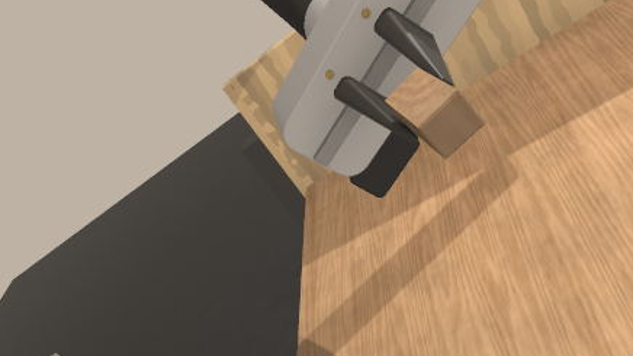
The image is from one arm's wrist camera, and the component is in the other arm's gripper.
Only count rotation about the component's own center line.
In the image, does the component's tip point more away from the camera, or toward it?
toward
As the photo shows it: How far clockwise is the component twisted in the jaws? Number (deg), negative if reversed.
+15
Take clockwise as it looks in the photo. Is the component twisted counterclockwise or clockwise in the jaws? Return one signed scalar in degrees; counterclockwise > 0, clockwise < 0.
-15
